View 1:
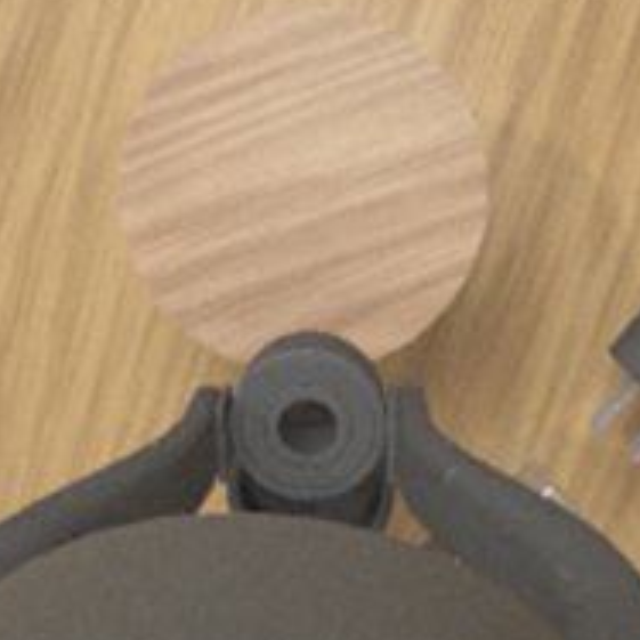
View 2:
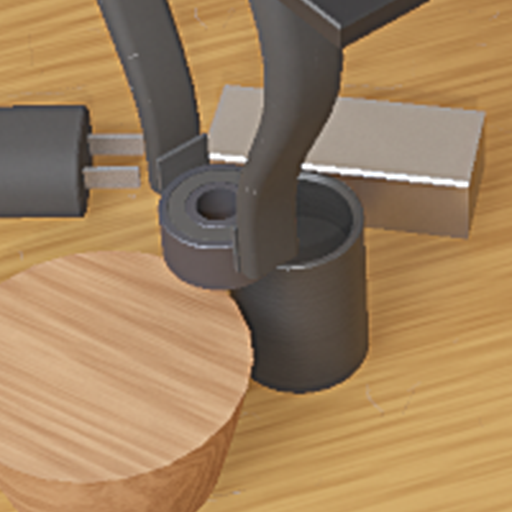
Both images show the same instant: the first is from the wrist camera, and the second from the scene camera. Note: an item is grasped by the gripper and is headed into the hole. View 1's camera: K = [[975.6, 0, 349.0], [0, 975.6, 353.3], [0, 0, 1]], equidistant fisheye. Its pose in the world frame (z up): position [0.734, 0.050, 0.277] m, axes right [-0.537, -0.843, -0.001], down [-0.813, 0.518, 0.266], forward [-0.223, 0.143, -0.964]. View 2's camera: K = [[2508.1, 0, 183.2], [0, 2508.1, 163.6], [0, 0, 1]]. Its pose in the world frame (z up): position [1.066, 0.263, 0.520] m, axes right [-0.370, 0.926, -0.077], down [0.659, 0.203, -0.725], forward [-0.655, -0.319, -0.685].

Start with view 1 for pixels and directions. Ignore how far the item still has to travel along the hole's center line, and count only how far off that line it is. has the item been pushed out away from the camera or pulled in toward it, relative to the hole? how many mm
pulled in toward the camera, 20.3 mm

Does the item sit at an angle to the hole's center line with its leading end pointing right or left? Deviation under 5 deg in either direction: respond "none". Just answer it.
none
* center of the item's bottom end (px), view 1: (310, 402)
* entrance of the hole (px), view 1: (310, 495)
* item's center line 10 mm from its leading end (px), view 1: (308, 419)
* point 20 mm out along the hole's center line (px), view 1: (305, 539)
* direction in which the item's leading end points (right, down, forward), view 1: [0.00, -0.27, 0.96]
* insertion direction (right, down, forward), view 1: [0.00, -0.27, 0.96]
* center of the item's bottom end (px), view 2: (222, 247)
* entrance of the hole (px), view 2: (293, 217)
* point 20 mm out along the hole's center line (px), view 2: (288, 156)
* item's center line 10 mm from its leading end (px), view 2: (219, 216)
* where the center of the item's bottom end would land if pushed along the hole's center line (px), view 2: (223, 255)
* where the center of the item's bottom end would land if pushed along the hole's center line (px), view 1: (311, 398)
